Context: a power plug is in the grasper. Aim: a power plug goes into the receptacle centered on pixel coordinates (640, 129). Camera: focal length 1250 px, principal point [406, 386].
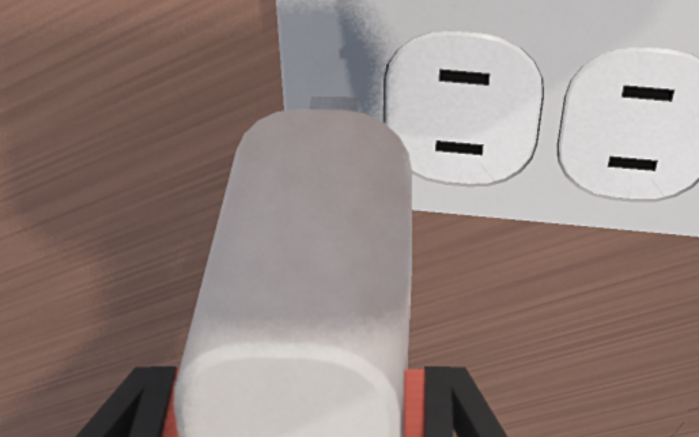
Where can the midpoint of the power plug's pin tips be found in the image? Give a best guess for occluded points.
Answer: [337, 142]
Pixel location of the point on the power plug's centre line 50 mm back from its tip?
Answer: [302, 382]
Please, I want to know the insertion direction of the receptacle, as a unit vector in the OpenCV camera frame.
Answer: [0.11, -0.79, 0.60]
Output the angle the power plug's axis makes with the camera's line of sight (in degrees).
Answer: 31 degrees
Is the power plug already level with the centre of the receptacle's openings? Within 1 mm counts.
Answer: no
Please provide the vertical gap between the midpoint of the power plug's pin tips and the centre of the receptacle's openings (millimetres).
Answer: 8.7 mm
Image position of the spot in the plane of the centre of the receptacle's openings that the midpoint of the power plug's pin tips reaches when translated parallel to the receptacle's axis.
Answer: [346, 100]
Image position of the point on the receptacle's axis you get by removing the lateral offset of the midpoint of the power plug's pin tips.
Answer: [640, 172]
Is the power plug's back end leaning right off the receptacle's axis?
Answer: yes
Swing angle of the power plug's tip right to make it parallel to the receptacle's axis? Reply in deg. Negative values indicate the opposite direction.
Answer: 4
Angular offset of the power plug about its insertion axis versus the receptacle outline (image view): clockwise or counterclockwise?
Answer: counterclockwise
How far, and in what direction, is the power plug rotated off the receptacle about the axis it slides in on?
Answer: 2 degrees counterclockwise
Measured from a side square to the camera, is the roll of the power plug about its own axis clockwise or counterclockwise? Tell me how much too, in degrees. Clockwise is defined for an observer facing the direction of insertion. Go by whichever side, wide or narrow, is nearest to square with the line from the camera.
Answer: counterclockwise, 9 degrees
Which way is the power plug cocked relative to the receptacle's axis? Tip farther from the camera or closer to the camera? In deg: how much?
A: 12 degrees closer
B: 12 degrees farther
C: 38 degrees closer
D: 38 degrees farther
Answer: B
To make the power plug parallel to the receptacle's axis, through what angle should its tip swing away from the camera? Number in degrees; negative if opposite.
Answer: -12
